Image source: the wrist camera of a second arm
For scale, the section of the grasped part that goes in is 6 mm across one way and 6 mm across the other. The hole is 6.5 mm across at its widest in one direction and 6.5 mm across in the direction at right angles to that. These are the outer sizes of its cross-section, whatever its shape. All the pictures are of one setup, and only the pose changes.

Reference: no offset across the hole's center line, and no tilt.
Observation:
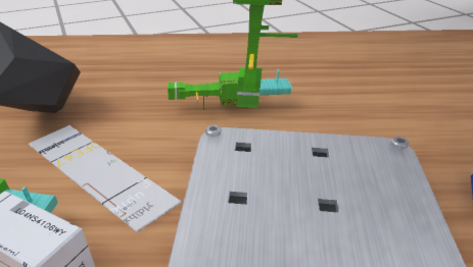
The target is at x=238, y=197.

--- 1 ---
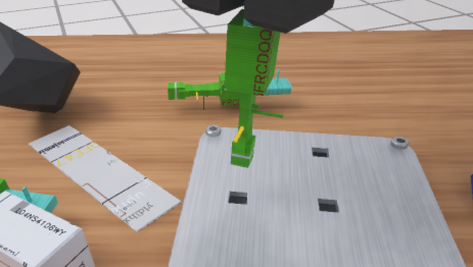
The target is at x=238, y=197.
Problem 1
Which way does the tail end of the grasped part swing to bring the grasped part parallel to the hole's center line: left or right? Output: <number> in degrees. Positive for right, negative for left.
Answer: -0.1

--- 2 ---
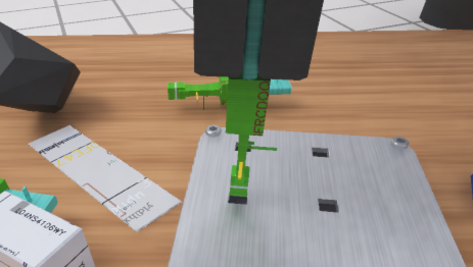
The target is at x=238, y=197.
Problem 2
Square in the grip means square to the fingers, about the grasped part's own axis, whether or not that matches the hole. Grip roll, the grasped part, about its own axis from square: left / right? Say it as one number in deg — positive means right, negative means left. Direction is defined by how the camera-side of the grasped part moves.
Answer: 0.0
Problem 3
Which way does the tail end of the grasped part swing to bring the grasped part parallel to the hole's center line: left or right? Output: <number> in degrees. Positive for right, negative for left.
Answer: 0.0

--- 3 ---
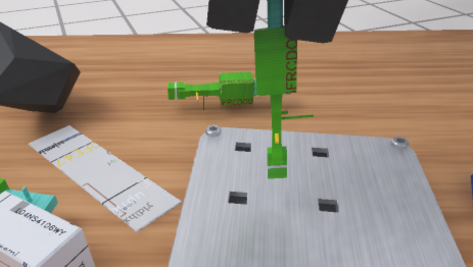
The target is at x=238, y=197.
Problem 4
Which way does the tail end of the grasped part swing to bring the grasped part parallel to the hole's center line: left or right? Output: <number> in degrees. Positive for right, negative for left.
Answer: 9.8

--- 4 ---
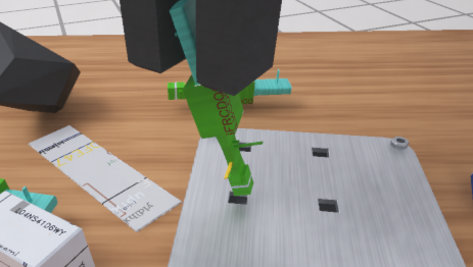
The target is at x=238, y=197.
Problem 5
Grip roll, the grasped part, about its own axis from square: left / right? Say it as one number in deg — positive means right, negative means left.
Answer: 19.9
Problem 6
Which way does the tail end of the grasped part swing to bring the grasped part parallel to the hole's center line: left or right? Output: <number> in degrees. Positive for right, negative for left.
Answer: 19.1

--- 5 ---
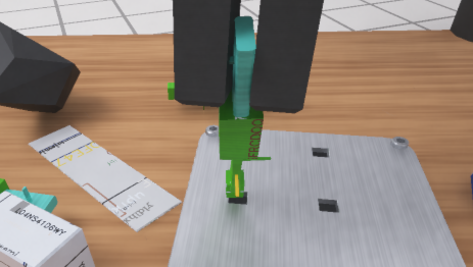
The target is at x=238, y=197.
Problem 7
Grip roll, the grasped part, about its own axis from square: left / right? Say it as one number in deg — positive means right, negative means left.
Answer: 11.1
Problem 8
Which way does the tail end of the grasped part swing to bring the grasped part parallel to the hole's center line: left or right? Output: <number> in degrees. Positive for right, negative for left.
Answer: 0.4
